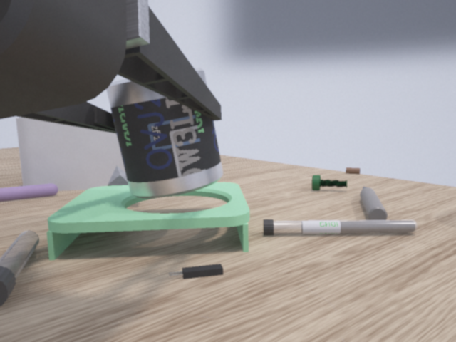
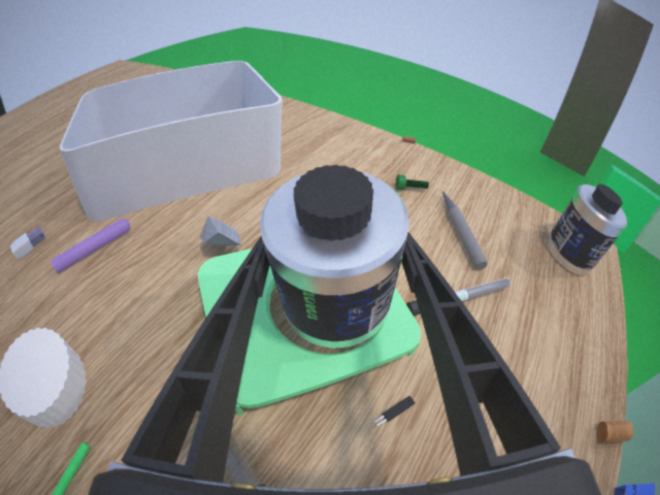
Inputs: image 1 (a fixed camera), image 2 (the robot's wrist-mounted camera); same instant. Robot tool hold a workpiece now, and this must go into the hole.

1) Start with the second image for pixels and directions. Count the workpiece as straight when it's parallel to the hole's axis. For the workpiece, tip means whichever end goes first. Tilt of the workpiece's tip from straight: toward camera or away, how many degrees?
Away, 6°
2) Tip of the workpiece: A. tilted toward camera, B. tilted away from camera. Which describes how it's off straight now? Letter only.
B
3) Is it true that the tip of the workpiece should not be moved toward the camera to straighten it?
No
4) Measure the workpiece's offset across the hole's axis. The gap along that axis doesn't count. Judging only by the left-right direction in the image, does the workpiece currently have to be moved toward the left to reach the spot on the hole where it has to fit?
Yes
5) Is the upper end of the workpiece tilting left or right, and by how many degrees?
Left, 7 degrees
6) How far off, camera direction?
6.2 mm too close to the camera.
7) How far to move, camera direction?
6.2 mm away from the camera.
